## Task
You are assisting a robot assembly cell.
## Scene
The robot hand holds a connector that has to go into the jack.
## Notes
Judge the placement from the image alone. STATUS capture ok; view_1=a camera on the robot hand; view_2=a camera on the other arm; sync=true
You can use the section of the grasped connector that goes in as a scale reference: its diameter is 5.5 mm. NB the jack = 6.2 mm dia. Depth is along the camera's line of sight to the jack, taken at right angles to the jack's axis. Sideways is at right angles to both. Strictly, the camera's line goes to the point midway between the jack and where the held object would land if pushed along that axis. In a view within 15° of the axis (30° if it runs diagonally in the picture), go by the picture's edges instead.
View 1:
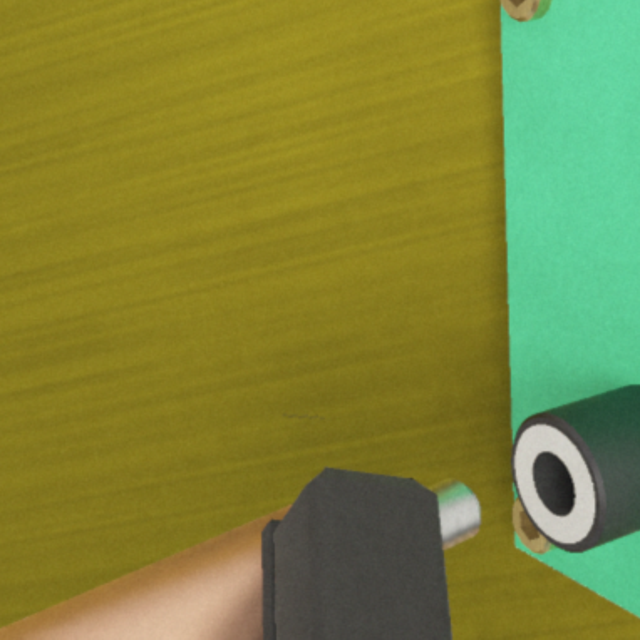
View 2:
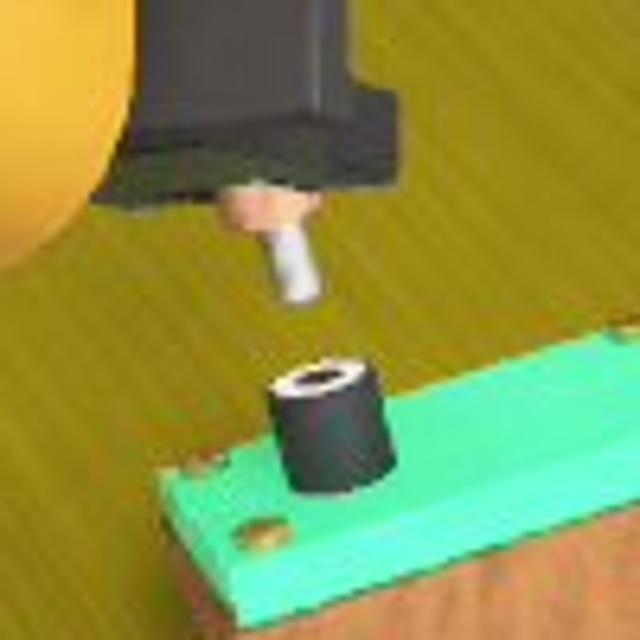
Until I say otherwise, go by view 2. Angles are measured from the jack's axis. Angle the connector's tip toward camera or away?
toward
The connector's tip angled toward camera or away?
away
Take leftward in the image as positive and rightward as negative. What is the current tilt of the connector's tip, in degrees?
-3.5°
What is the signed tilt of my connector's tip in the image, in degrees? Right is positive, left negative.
3.5°
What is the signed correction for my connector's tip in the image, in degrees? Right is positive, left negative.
-3.5°
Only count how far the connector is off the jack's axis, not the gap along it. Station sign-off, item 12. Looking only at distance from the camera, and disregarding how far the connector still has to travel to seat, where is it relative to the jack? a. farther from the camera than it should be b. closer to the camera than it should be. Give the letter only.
a
